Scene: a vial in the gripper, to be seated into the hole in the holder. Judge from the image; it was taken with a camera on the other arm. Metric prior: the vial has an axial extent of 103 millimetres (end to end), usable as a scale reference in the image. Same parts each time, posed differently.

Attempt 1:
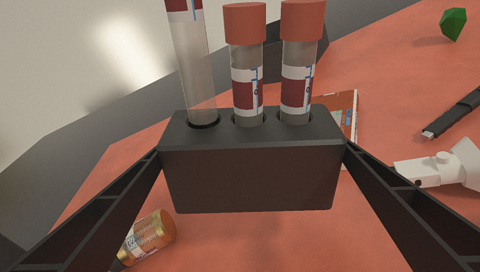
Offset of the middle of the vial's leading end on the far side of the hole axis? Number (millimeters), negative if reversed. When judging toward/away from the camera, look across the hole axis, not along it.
-2.5

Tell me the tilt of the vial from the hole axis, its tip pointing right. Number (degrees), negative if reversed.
1
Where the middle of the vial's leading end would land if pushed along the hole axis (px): (204, 121)
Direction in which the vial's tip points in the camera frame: [0.07, 0.85, 0.52]

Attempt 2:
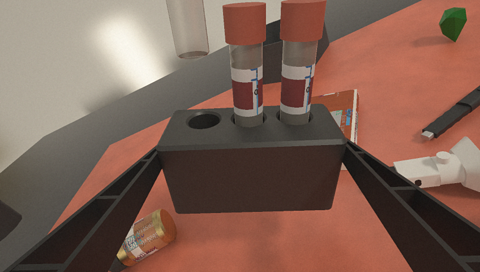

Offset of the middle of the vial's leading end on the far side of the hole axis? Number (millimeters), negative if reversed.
0.0

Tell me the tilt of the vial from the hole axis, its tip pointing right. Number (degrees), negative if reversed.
0
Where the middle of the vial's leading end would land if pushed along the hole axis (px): (203, 119)
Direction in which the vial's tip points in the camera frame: [0.06, 0.83, 0.55]

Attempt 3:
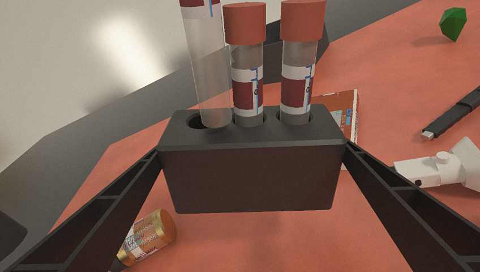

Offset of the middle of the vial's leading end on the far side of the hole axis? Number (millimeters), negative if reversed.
-11.1

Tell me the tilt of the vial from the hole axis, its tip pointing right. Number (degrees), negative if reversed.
1
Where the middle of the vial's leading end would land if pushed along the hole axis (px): (218, 127)
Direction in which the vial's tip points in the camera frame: [0.07, 0.82, 0.57]

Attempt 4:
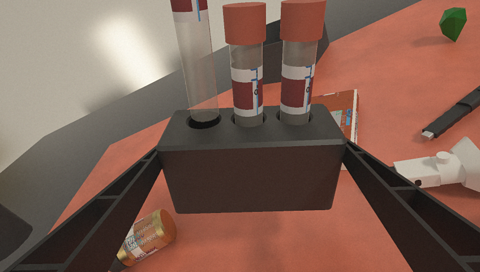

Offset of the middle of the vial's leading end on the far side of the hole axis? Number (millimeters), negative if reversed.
2.0

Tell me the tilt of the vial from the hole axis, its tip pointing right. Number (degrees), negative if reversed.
0
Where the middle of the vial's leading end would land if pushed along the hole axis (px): (205, 117)
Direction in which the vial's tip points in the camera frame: [0.05, 0.83, 0.55]

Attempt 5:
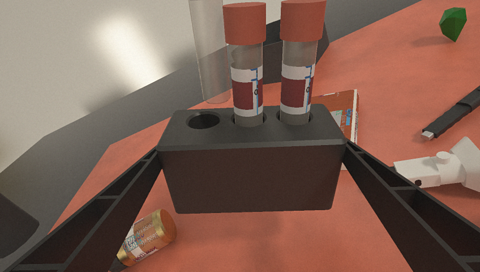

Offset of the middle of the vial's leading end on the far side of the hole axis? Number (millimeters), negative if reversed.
7.1

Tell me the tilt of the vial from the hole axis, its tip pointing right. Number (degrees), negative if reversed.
0
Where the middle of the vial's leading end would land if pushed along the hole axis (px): (218, 111)
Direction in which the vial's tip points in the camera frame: [0.06, 0.83, 0.55]

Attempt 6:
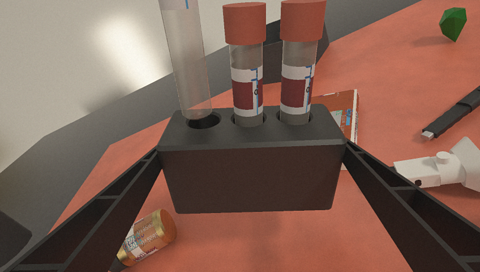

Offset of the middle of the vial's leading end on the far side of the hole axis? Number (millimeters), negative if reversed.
-4.3

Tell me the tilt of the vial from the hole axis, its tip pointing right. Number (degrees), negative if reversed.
0
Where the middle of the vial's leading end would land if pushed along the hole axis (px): (199, 124)
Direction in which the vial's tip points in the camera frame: [0.05, 0.83, 0.55]

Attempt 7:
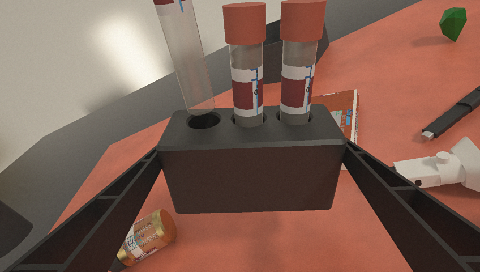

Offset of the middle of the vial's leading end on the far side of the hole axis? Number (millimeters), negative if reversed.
2.9

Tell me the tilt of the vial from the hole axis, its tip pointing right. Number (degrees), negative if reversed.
5
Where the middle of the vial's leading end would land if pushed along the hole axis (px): (203, 117)
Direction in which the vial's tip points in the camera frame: [0.13, 0.78, 0.61]

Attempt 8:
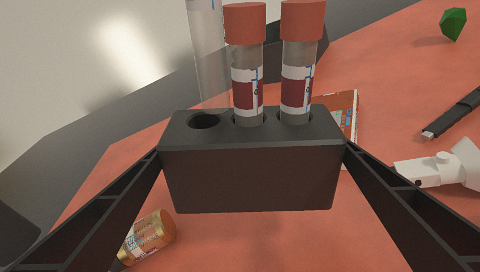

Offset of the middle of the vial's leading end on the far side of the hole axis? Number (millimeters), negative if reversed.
1.1

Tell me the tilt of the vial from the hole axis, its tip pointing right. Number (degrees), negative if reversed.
0
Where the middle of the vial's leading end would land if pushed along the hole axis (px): (217, 116)
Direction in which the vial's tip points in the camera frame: [0.06, 0.83, 0.55]
